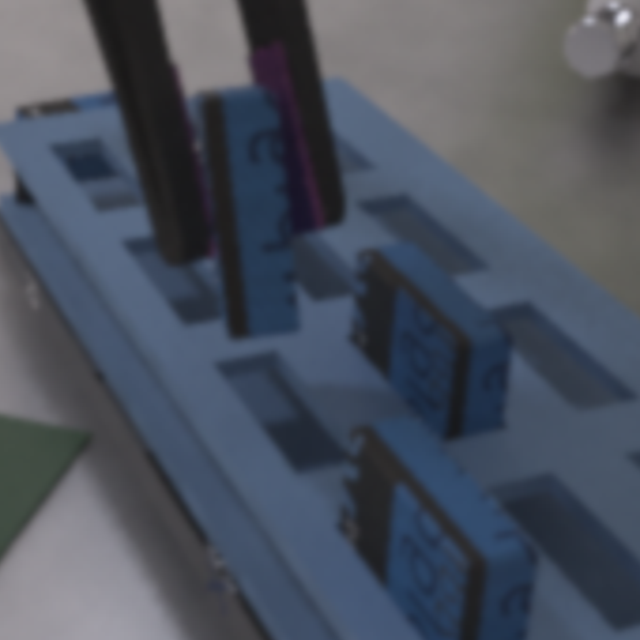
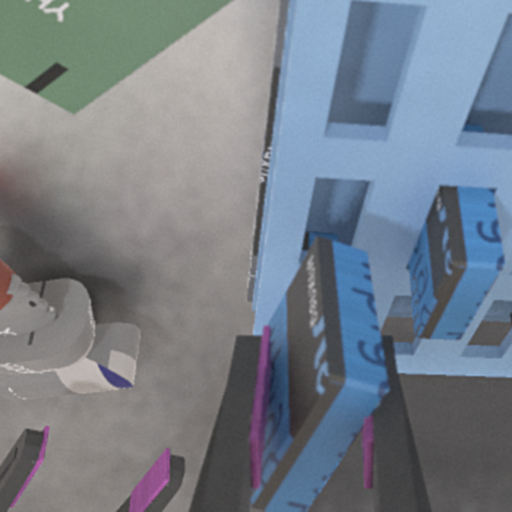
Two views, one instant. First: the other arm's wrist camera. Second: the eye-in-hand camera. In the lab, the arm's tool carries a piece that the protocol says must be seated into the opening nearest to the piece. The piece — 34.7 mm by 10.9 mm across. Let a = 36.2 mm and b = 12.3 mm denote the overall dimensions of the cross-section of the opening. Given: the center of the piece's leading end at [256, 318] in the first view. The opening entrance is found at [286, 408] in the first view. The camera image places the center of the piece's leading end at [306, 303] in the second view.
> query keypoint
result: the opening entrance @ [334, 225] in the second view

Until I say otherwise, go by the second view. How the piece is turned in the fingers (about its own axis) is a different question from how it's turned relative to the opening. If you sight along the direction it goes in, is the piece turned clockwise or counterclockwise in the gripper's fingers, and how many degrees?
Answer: Clockwise, 24.6 degrees
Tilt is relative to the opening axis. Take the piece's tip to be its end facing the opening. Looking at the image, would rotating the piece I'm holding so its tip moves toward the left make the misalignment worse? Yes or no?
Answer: Yes
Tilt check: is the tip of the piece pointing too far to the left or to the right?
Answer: left
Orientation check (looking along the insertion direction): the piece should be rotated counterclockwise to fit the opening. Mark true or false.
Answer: True
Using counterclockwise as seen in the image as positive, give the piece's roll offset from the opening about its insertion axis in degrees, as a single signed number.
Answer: -18.1
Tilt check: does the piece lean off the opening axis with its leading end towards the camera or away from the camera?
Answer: Away
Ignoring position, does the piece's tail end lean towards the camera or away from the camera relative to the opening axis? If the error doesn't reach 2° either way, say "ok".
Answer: Towards
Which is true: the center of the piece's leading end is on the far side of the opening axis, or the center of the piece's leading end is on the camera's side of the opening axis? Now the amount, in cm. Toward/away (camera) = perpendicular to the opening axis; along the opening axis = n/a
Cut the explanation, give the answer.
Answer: Camera's side, 0.05 cm
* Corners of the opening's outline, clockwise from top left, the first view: [212, 362], [277, 349], [368, 459], [297, 475]
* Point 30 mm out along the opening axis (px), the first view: [293, 247]
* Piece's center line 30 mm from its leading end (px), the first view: [235, 127]
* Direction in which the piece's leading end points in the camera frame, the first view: [0.11, 0.97, 0.21]
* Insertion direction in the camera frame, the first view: [-0.02, 0.85, 0.53]
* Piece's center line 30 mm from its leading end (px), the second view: [312, 425]
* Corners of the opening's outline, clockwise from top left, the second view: [315, 177], [375, 180], [349, 266], [298, 264]
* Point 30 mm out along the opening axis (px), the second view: [336, 357]
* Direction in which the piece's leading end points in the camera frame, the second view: [-0.06, -0.48, 0.87]
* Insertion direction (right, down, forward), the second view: [-0.01, -0.76, 0.65]
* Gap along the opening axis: 1.86 cm
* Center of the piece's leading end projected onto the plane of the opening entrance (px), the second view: [306, 224]
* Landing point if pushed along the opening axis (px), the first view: [253, 416]
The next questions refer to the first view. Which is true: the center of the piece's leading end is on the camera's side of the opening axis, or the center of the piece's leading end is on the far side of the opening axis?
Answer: Camera's side
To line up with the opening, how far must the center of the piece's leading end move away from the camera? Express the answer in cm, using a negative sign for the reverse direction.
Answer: 0.27
